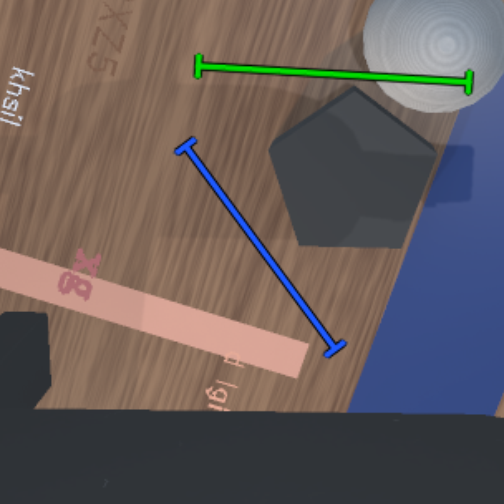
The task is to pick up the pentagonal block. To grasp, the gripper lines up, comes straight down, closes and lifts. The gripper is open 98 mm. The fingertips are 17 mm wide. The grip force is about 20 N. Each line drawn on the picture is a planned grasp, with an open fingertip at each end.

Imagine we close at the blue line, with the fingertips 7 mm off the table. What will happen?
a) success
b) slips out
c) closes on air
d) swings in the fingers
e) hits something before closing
c
